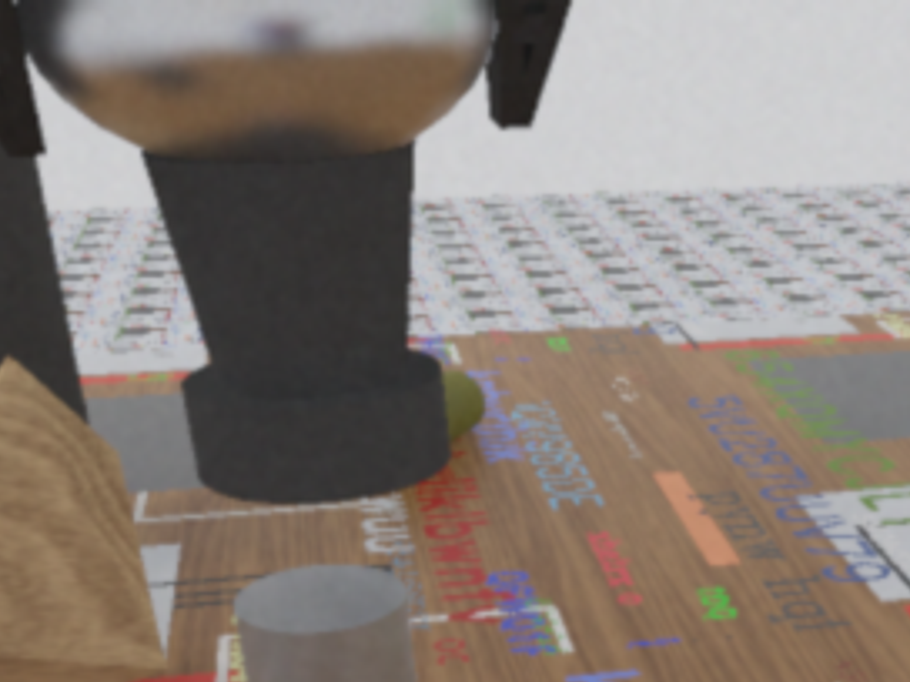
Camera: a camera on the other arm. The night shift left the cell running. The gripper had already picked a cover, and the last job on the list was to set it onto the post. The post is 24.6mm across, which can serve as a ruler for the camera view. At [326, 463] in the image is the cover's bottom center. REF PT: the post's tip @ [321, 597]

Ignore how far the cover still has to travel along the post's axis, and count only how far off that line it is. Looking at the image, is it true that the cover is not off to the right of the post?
No

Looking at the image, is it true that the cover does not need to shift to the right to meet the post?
Yes

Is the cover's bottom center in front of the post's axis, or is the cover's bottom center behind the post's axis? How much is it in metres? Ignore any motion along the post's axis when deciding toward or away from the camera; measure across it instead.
behind, 0.0065 m

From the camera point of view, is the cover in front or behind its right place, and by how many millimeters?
Behind, 6.5 mm

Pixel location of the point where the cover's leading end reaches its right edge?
[450, 452]

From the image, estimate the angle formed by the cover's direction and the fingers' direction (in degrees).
7°

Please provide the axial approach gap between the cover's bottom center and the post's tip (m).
0.0175 m

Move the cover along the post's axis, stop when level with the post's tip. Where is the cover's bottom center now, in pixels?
[341, 577]

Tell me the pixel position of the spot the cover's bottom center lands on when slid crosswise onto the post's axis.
[305, 480]

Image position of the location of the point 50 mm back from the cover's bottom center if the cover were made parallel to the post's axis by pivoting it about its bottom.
[277, 78]
